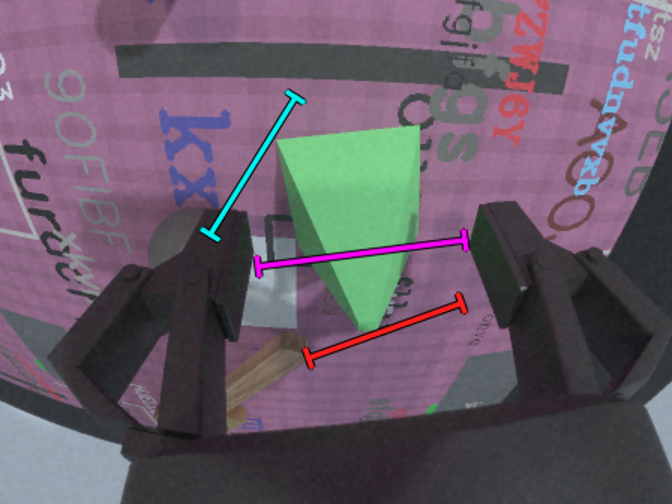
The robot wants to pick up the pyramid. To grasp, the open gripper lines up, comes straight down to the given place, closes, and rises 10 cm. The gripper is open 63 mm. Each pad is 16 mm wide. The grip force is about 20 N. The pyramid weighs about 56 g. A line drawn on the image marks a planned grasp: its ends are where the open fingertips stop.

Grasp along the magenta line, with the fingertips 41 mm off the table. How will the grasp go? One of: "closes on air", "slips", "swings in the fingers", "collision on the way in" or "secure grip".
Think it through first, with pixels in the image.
Open fingertips: (258, 266) and (464, 240)
Way in: clear.
The fingers overlap it by 21 mm from their tips.
Width at the pads: 20 mm
Once gripped, the pads press on it about 20° from head-on.
Weight: about 56 g
Center of mass: (356, 219), 5 mm horizontally from the middle of where it's gripped
The pads can hold that.
Answer: secure grip
